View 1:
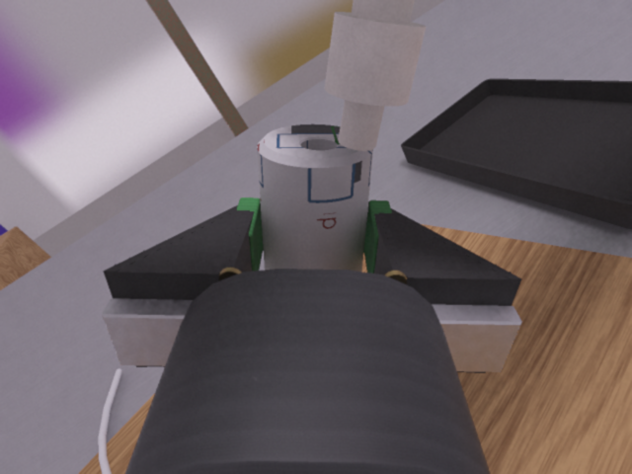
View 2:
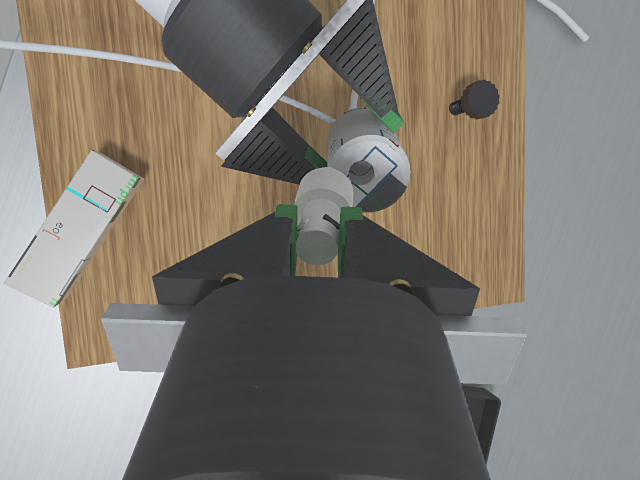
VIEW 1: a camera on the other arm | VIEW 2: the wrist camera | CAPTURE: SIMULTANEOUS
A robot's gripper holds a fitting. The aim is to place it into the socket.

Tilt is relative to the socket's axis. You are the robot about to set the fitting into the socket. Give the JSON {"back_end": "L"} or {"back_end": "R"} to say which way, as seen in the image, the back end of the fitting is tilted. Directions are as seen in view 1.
{"back_end": "R"}

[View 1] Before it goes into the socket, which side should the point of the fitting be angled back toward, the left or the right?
It should be angled back toward the right.

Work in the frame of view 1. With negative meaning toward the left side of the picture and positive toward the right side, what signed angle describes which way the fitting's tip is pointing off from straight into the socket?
-6°

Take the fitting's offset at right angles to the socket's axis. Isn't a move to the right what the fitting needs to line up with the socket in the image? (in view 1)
No

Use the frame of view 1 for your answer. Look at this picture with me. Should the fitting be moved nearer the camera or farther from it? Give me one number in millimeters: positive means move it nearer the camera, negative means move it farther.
-8.9 mm

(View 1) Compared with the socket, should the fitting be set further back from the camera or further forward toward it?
Further back
